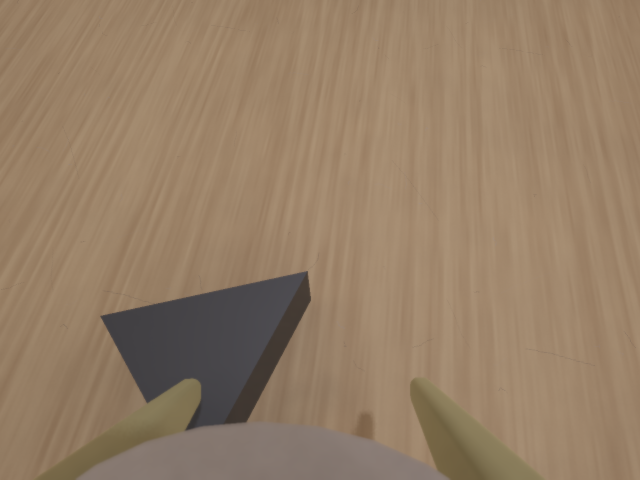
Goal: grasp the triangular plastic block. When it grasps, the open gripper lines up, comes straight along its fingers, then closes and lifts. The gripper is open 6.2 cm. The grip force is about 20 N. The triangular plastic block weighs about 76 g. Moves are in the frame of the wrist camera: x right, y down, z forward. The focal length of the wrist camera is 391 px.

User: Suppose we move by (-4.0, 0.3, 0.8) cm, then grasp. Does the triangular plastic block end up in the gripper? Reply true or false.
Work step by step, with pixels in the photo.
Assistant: Open fingertips: (81, 390) and (276, 389)
Their height above the table: 4.4 cm
Way in: clear.
Between the pads: nothing. They close 0.7 cm short of it.
Answer: false
